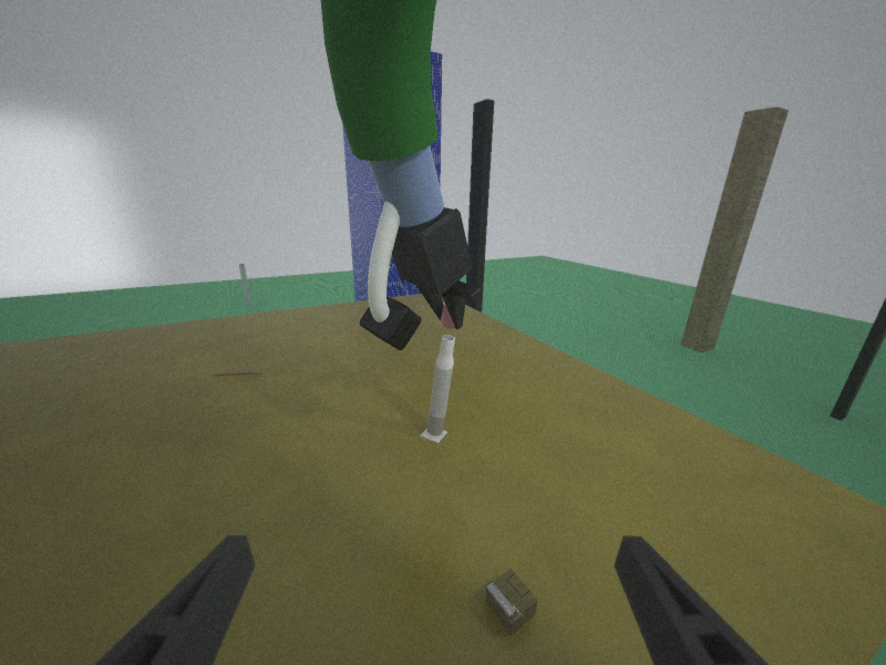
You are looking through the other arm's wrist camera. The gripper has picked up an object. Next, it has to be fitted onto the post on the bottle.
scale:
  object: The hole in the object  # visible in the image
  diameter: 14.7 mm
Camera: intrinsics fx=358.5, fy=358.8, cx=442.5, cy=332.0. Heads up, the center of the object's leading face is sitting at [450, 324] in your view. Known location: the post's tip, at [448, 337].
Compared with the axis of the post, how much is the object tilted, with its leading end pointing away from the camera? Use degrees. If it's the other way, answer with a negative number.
0

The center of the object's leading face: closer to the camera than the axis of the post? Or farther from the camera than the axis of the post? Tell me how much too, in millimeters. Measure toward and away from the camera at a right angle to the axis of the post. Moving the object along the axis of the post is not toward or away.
Hard to tell from this view: somewhere between 6 mm closer and 6 mm farther. I'd look again from closer, or from another side.

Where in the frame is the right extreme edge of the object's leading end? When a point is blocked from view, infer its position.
[461, 325]

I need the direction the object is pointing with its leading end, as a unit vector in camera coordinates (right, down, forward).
[-0.12, 0.91, 0.40]

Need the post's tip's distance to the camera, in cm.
34.7 cm

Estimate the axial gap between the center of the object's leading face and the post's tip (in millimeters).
14

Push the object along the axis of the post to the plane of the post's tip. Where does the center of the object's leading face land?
[448, 338]

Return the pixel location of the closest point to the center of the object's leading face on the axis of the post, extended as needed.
[450, 324]
